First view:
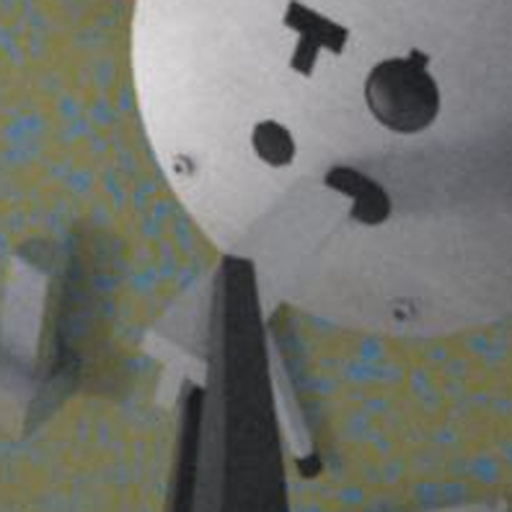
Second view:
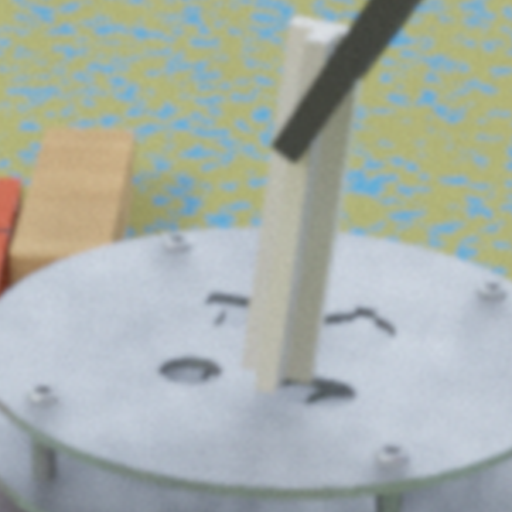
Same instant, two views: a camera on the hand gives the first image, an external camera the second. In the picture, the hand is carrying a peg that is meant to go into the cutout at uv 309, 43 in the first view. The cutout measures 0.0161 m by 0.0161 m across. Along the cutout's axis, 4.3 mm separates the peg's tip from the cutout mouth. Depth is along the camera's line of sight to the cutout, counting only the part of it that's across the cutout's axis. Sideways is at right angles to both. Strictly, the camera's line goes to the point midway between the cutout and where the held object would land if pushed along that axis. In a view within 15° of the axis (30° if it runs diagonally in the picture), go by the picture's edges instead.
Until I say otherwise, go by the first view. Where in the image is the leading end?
[319, 210]
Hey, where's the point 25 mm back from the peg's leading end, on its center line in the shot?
[277, 258]
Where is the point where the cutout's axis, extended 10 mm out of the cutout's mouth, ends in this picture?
[288, 56]
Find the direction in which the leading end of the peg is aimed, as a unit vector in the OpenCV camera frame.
[0.41, -0.31, 0.86]
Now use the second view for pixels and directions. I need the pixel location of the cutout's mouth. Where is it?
[237, 311]
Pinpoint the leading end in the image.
[272, 379]
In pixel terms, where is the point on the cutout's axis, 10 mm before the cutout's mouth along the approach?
[239, 267]
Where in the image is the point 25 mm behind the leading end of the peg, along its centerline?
[290, 258]
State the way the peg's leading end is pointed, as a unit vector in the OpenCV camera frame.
[-0.10, 0.90, 0.42]
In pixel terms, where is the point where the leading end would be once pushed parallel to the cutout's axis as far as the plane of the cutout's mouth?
[271, 399]
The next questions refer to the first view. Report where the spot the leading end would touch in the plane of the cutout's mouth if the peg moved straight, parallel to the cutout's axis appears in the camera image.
[327, 202]
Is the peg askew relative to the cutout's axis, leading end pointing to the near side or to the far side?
far side
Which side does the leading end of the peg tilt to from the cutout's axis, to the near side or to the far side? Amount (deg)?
7° to the far side
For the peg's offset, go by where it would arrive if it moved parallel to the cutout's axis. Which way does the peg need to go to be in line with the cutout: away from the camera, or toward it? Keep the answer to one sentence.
It needs to go toward the camera.
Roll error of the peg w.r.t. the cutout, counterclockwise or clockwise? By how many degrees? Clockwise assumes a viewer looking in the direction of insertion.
3° counterclockwise
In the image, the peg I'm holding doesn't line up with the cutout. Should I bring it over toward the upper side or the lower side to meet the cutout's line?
upper
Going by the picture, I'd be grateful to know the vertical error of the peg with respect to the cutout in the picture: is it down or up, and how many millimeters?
Down, 32 mm
